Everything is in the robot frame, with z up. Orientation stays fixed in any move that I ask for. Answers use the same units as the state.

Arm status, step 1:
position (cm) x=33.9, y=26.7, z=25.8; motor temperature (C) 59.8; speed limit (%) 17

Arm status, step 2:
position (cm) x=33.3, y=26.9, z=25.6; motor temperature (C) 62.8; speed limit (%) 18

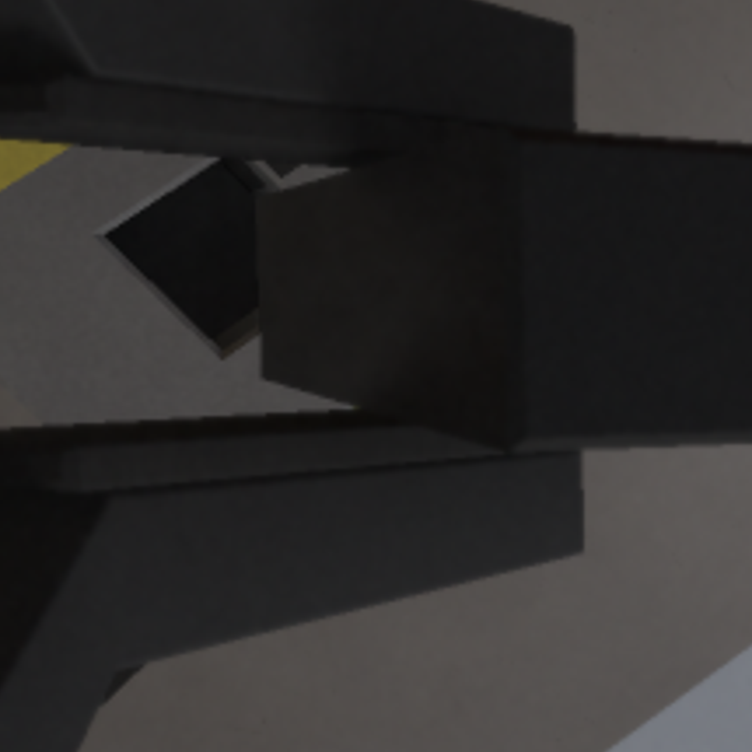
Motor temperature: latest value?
62.8 C
